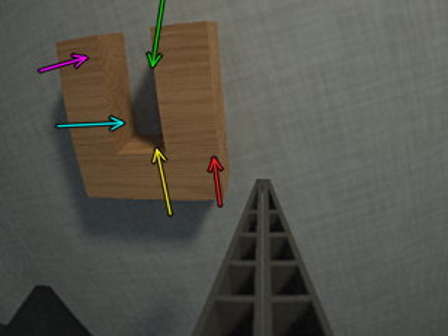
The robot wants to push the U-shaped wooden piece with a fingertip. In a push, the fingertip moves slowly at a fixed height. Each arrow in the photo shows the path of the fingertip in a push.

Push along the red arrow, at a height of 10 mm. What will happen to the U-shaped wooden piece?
It slides, and turns counterclockwise by about 15° (seen from above).
